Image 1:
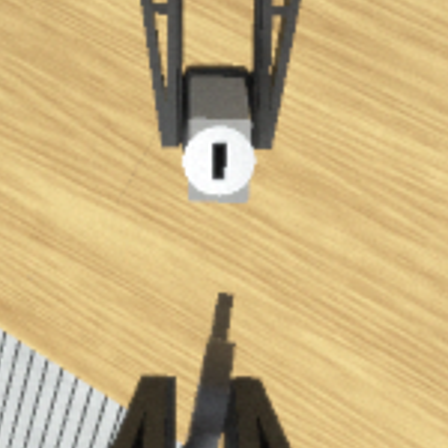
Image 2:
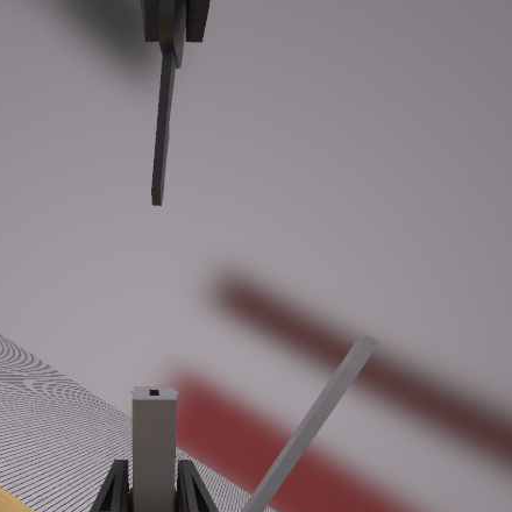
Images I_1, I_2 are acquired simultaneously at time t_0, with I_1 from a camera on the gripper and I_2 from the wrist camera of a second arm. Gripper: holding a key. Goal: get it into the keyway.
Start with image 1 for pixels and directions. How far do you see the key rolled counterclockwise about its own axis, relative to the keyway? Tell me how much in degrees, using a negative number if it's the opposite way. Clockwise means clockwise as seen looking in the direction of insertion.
-10

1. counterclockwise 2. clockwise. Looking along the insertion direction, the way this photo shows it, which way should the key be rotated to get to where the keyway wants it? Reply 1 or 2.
1

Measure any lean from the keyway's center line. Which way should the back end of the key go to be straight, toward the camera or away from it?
Away from the camera, by 5°.

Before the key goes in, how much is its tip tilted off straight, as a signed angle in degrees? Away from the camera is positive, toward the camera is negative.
+5°

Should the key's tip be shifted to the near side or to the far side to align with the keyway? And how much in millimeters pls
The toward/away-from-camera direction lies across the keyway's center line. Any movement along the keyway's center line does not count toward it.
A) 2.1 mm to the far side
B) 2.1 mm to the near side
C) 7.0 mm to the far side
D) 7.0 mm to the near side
D

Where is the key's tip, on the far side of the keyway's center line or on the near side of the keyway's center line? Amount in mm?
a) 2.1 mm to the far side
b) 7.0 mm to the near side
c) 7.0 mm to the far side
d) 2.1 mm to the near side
c

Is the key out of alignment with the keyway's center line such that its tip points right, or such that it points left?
Right
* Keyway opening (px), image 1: (219, 161)
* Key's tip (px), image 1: (222, 307)
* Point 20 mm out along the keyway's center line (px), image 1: (221, 199)
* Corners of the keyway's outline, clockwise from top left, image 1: (212, 142), (227, 142), (225, 180), (211, 180)
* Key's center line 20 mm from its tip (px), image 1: (213, 364)
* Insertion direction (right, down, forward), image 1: [-0.01, -0.41, 0.91]
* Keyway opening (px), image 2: (154, 392)
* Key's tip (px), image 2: (156, 205)
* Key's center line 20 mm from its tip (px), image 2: (165, 109)
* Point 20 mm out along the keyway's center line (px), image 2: (155, 314)
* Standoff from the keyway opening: 45.9 mm
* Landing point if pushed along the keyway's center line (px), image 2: (154, 387)
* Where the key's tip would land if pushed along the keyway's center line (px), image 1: (217, 198)
